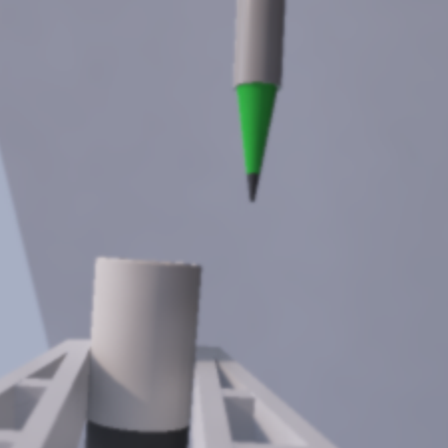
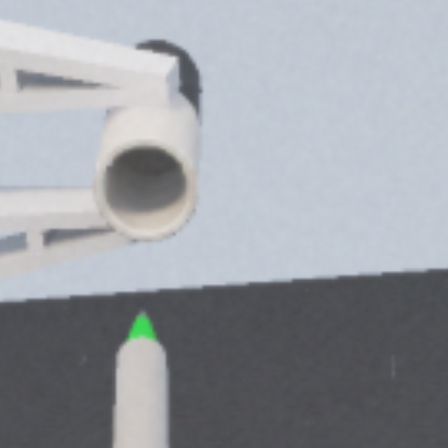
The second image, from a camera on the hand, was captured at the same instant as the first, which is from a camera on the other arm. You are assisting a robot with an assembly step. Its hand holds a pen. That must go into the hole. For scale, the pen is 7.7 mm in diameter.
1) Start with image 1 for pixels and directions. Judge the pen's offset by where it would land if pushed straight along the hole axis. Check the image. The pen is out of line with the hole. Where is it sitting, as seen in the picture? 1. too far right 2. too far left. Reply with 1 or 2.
1
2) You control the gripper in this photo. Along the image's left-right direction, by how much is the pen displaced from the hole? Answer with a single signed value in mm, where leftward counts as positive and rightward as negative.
-16.0 mm
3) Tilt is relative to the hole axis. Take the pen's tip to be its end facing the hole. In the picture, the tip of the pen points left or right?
right
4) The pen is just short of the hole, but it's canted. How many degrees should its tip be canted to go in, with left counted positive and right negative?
+1.8°
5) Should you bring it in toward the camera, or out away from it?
Out away from it
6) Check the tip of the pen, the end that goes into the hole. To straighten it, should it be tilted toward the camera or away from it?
Away from it
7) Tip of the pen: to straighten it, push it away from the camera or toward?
Away
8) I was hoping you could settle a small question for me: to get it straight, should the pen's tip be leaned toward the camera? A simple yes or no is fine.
No
